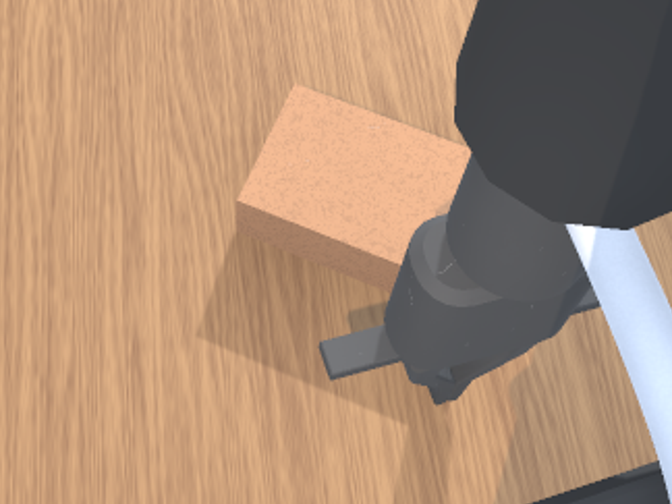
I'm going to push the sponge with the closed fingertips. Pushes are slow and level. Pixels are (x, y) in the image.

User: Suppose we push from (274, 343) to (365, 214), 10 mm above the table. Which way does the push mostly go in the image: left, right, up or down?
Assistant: up

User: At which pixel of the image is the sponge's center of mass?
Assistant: (371, 197)

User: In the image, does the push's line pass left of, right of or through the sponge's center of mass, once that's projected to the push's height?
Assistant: Through it

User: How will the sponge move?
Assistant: It slides along with almost no turn.
